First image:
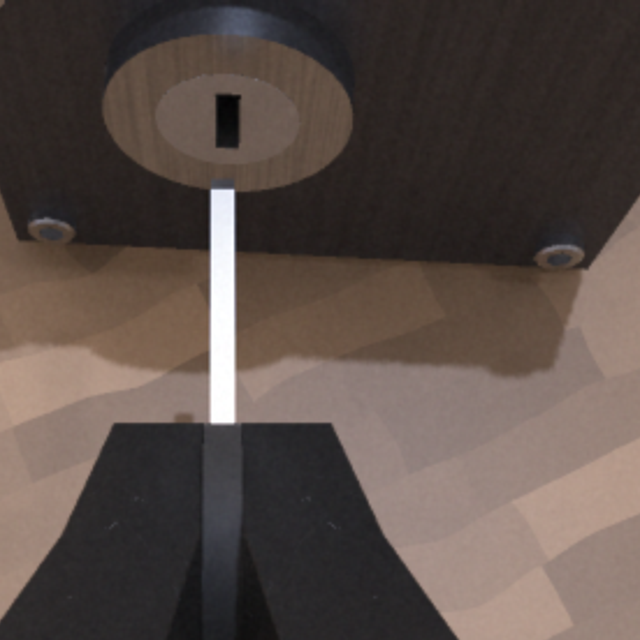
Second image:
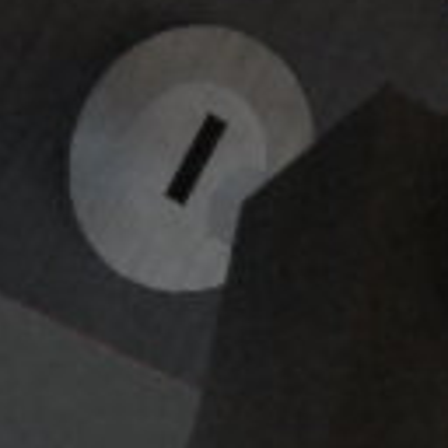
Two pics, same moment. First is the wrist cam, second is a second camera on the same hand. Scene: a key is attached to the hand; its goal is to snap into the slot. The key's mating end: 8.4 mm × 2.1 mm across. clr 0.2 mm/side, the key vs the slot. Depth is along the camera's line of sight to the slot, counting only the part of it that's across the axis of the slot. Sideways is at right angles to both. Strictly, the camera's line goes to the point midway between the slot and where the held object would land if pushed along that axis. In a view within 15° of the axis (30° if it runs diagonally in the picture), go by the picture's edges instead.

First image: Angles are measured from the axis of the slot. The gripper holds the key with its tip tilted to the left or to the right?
The tip is tilted to the left.
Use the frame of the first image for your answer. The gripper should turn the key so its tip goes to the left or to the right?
So the tip goes to the right.
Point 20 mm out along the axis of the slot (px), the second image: [296, 196]
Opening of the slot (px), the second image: [196, 158]
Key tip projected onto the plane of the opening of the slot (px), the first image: [227, 109]
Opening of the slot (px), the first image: [227, 121]
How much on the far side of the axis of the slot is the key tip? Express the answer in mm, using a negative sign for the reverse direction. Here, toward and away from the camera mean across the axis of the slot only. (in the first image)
-2.0
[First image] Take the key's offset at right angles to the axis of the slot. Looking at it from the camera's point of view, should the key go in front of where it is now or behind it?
behind
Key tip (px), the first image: [222, 186]
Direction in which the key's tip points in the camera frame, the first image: [0.00, -0.98, 0.22]
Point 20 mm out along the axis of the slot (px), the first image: [216, 306]
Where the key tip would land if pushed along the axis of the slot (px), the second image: [186, 177]
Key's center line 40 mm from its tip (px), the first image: [222, 595]
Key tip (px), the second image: [225, 193]
